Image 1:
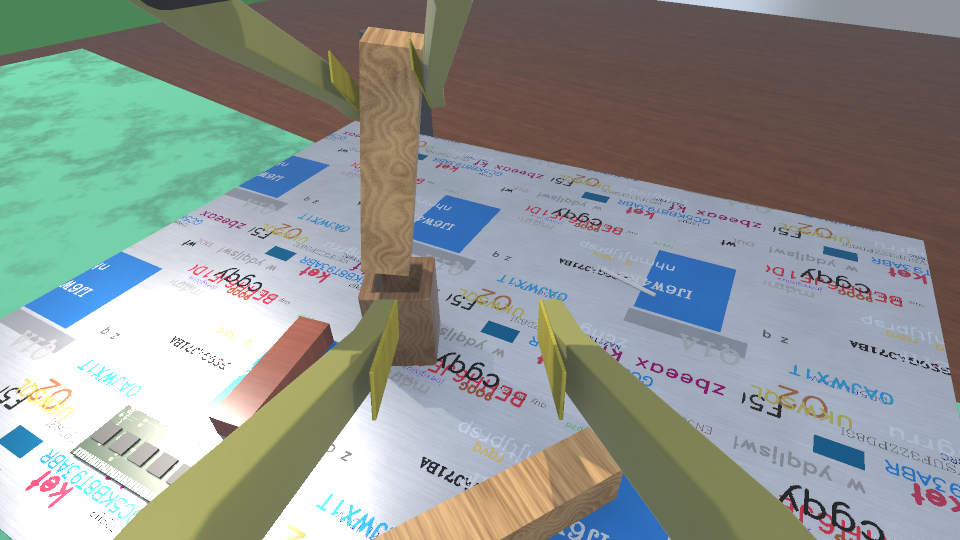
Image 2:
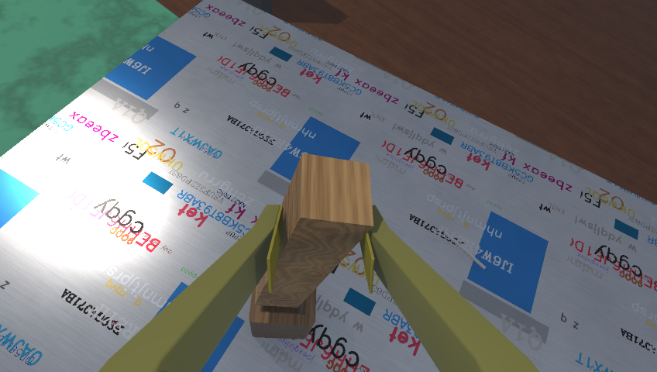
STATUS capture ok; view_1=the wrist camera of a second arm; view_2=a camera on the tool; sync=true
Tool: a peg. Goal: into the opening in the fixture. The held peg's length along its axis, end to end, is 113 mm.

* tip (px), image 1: (387, 260)
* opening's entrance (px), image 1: (398, 277)
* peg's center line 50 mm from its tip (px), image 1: (390, 176)
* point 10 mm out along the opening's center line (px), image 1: (395, 262)
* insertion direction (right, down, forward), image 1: [0.02, 0.79, 0.62]
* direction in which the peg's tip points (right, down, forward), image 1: [-0.13, 0.79, 0.60]
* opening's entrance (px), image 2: (284, 290)
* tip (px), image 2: (277, 284)
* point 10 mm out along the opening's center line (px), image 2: (285, 286)
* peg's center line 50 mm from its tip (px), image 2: (296, 254)
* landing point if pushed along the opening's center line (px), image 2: (277, 289)
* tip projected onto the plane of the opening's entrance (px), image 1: (390, 276)

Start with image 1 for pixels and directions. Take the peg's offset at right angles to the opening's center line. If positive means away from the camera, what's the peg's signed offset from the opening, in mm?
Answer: +1.4 mm

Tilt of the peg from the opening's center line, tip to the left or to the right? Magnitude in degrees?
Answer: left, 8°

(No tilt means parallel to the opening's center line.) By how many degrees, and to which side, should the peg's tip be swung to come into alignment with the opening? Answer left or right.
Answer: 8 degrees, right

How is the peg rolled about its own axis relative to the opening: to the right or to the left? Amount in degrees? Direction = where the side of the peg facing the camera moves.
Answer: right, 1°
